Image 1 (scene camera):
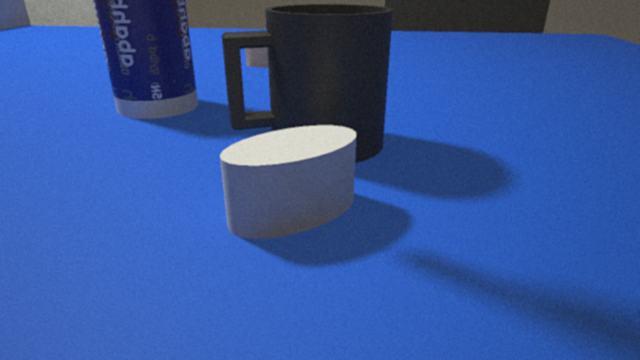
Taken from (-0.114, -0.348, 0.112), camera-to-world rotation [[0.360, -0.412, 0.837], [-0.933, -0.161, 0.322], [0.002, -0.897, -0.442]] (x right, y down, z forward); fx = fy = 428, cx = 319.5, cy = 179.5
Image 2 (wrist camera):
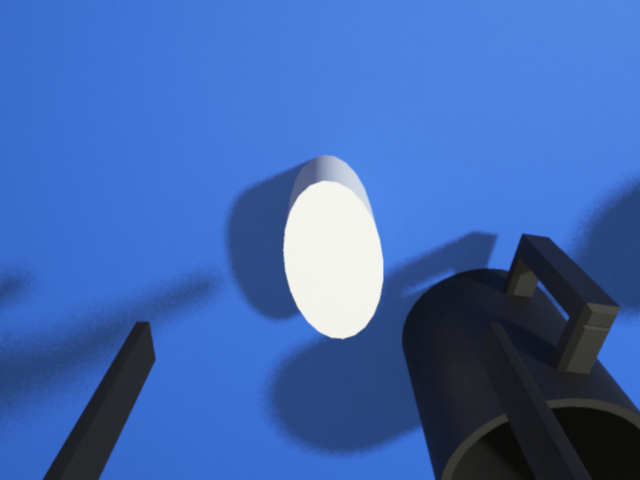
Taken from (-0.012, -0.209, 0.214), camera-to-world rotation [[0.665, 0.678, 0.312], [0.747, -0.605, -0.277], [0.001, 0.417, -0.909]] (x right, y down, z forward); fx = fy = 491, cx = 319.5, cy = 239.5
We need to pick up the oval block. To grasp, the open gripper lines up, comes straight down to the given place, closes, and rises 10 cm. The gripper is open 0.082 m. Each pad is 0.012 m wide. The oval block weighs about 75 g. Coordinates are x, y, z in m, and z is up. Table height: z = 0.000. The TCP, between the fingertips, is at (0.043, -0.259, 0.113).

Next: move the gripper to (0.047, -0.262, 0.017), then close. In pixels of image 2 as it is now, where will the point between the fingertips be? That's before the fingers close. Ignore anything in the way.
(320, 215)

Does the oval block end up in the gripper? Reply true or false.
true

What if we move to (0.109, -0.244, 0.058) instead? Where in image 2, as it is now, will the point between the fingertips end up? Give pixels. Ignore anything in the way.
(461, 339)

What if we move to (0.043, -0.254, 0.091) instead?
(330, 285)

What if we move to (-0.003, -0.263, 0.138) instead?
(126, 281)

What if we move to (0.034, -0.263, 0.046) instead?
(293, 222)

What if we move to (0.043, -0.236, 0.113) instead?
(388, 288)

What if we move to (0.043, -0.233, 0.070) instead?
(380, 212)

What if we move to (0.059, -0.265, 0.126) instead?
(343, 428)

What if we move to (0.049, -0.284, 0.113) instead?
(262, 407)
